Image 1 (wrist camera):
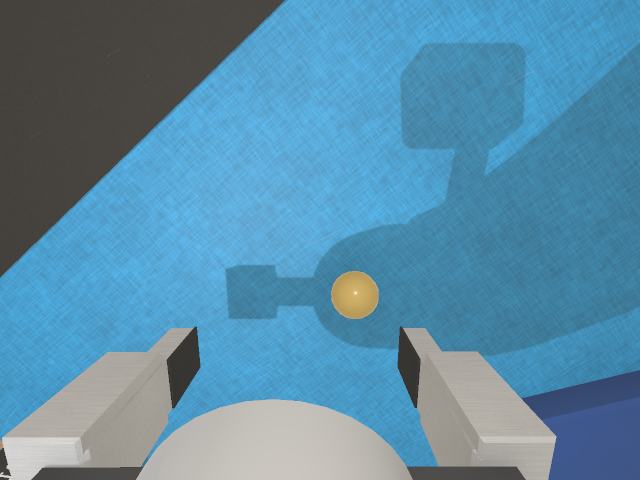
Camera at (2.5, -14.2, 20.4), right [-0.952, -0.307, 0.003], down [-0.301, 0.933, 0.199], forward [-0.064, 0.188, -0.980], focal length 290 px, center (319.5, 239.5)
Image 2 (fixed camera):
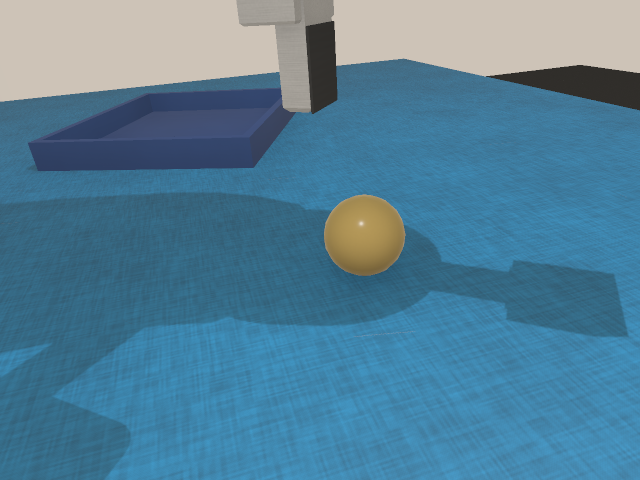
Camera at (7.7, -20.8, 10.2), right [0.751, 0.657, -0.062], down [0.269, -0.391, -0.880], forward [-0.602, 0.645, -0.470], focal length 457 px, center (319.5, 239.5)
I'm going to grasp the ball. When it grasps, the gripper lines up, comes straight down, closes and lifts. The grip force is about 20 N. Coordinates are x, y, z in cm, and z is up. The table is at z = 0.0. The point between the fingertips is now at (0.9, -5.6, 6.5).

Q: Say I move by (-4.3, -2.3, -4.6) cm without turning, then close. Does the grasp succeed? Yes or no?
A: Yes

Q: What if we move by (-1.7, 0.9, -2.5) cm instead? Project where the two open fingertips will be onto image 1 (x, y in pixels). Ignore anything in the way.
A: (238, 344) and (407, 344)

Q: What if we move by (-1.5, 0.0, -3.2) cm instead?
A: (242, 325) and (406, 325)
